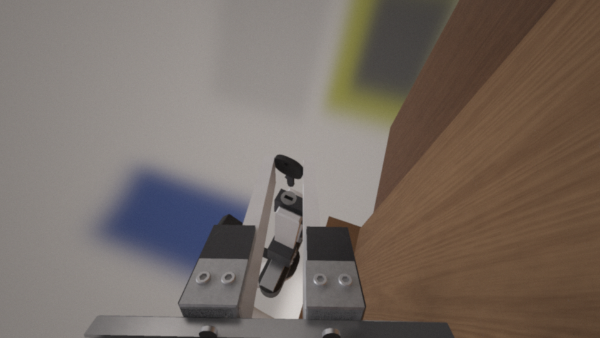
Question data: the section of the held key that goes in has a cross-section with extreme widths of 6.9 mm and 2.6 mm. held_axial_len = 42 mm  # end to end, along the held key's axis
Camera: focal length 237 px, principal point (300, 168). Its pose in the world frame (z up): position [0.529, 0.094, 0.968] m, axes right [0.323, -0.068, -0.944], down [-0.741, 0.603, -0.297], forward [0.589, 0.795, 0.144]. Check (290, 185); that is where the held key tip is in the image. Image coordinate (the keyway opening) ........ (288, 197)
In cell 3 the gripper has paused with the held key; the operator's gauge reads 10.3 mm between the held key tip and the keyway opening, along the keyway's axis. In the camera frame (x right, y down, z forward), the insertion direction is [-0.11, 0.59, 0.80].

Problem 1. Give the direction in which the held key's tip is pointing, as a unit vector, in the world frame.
[0.19, 0.98, 0.01]
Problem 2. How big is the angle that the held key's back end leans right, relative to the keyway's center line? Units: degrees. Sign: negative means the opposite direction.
-5
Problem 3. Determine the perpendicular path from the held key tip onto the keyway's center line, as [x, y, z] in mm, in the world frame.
[-5.4, 0.1, -1.7]
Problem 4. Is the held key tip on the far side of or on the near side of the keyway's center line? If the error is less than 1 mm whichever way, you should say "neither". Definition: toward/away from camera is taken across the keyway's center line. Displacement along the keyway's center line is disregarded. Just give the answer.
Far side
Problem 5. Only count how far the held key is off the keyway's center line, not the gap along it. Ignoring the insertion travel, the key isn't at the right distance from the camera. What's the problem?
It's too far from the camera.
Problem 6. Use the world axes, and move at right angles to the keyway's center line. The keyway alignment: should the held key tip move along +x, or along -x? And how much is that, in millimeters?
-x, 5 mm
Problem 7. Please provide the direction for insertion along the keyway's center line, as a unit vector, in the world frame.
[0.00, 1.00, 0.05]
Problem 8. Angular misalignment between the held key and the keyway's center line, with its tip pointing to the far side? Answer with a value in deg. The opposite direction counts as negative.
10
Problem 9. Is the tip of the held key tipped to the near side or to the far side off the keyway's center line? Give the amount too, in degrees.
Far side, 10°
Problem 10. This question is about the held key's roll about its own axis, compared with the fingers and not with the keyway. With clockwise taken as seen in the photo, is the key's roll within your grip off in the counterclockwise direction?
No
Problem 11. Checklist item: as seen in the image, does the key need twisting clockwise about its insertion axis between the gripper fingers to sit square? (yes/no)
No
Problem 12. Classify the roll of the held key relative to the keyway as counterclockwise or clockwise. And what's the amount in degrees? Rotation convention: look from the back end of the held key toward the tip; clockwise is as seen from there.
Can't tell exactly from this view: somewhere between 14° clockwise and 18° counterclockwise. A closer look or another angle would help.
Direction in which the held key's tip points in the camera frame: [-0.01, 0.45, 0.90]
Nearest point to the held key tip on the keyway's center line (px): (289, 191)
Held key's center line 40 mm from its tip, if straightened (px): (294, 152)
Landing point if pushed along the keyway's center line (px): (289, 191)
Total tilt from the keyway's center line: 11°
